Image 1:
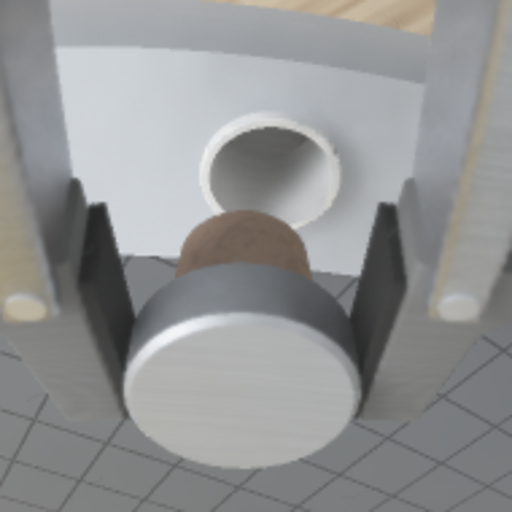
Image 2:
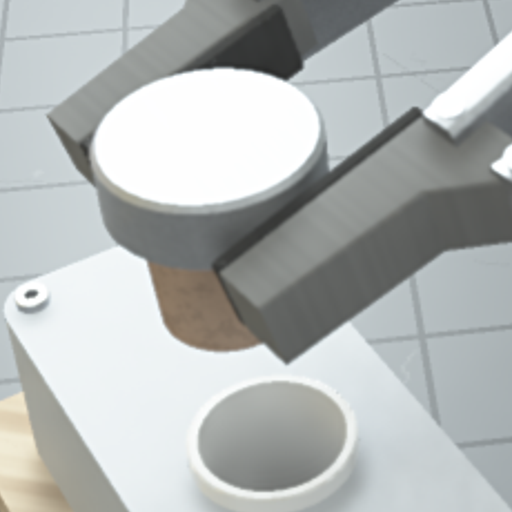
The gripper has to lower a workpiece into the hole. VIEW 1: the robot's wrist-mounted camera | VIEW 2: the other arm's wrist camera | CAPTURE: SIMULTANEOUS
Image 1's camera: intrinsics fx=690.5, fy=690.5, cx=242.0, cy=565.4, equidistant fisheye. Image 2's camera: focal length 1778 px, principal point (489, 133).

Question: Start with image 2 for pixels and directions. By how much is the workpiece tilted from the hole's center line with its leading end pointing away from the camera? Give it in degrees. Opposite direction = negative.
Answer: 0
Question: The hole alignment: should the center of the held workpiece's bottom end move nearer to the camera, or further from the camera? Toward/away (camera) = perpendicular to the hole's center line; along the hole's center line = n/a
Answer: nearer
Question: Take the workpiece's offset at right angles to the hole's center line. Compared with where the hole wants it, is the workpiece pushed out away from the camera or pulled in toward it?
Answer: Pushed out
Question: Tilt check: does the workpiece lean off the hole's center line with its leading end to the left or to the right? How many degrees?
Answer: 0°
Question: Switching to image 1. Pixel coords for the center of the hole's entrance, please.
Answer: (270, 179)
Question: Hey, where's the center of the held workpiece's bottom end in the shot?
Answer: (243, 261)
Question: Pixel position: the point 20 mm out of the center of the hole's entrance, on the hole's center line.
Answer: (274, 237)
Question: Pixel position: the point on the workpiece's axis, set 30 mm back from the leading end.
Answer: (242, 394)
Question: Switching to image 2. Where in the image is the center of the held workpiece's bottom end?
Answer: (231, 303)
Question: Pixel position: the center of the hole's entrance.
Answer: (272, 434)
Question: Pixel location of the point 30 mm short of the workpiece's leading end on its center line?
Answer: (209, 144)
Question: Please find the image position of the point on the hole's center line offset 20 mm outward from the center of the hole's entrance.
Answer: (261, 342)
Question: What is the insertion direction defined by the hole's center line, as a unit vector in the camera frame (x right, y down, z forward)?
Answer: [0.01, 0.80, 0.61]
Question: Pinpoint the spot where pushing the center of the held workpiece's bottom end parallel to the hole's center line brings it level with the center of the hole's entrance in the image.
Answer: (246, 420)
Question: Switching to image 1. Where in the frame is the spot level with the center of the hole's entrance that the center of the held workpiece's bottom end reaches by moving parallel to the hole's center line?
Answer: (243, 184)
